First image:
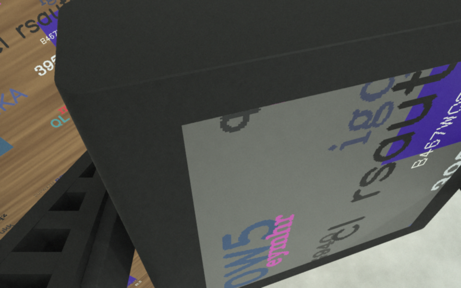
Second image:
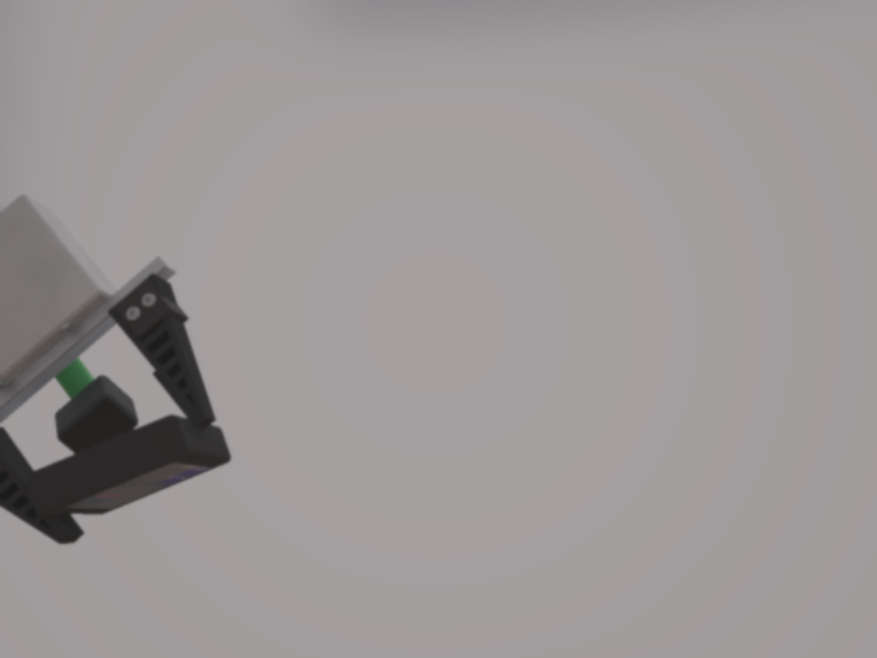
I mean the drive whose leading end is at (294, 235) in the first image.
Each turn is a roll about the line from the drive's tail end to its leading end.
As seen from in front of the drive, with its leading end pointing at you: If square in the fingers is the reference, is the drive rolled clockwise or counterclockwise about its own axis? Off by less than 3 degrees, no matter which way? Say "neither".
Clockwise

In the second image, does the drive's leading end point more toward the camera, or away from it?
Toward
